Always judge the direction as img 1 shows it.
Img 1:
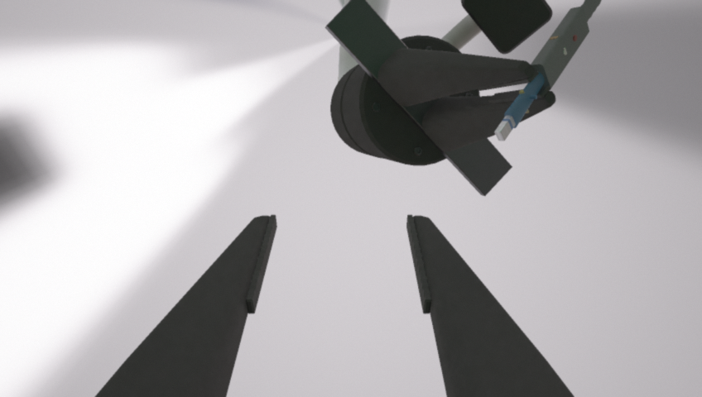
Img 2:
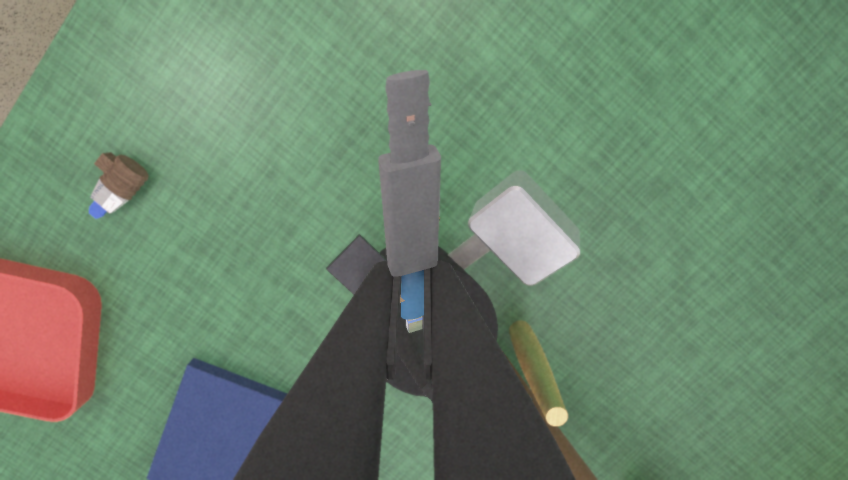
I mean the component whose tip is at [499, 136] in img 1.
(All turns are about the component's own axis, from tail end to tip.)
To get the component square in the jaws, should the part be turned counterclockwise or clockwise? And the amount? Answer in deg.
counterclockwise, 19°
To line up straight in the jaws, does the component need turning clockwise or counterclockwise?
counterclockwise
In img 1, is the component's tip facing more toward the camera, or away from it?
toward
